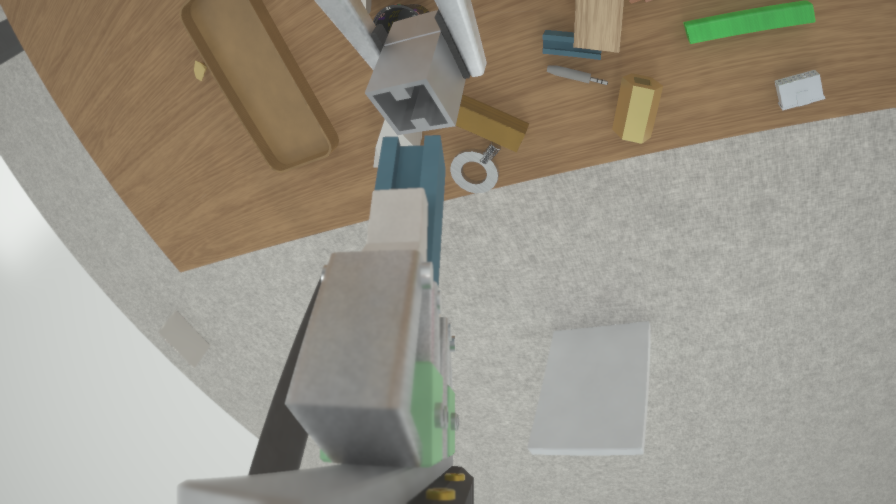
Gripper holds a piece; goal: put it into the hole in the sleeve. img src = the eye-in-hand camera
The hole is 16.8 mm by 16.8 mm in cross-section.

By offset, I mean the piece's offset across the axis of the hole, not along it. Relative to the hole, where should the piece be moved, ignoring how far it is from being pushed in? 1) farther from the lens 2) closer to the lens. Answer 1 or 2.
1
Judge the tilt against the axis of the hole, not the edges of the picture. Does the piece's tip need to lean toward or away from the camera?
It needs to lean toward the camera.
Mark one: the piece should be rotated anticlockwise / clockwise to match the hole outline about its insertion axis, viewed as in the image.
anticlockwise
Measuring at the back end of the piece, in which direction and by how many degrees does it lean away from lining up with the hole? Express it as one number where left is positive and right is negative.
-7°
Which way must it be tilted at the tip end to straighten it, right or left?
right
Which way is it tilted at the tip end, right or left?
left
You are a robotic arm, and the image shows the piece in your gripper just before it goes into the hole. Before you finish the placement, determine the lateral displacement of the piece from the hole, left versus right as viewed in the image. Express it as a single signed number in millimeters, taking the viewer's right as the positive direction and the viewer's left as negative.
+4.6 mm
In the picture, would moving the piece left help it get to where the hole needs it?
Yes
